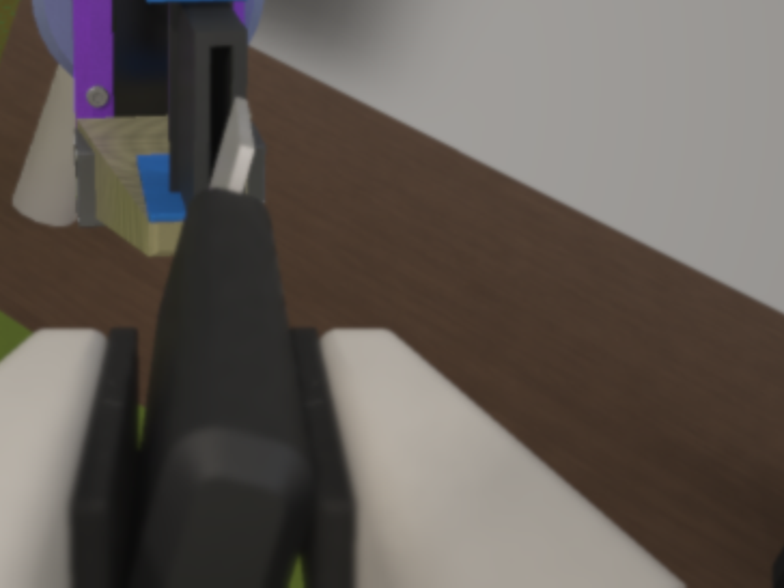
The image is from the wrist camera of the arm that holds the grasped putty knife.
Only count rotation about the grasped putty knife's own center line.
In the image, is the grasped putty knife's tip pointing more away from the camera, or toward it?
away
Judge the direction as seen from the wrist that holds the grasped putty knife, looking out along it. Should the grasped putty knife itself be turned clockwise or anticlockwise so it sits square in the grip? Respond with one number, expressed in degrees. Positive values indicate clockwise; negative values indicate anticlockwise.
-15
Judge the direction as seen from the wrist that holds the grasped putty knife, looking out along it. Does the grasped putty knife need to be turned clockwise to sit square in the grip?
no
